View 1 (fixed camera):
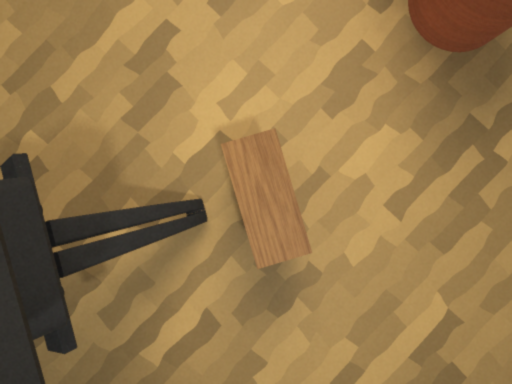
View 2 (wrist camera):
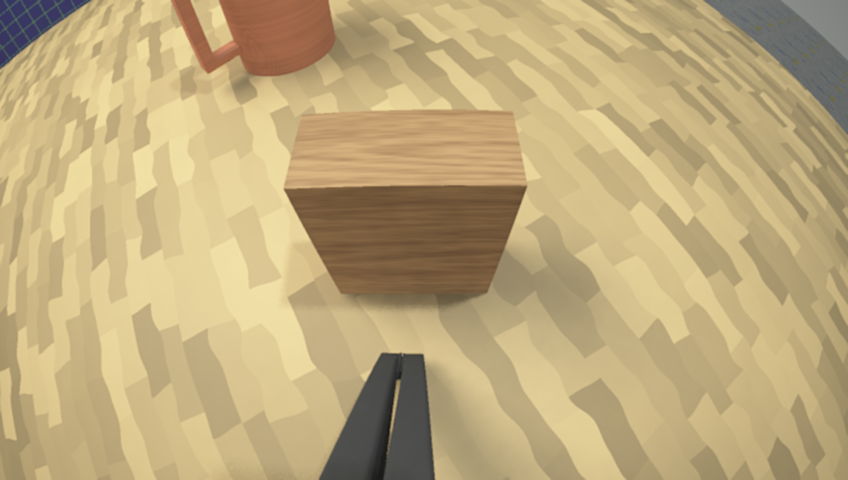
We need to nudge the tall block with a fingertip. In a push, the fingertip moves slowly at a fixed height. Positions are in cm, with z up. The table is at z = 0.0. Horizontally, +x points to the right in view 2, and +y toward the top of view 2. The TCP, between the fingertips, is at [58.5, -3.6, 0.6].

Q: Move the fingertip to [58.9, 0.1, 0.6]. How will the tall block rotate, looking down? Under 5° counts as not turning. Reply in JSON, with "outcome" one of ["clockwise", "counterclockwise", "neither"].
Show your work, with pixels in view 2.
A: The push goes from [402, 357] to [412, 268].
In view 2, it goes mostly up.
The center of mass is at [410, 218]. Projected to the push's height, it's at [413, 259].
The push's line passes through the center of mass.
Pushing up, through the center of mass, slides it with almost no turn.
Answer: {"outcome": "neither"}
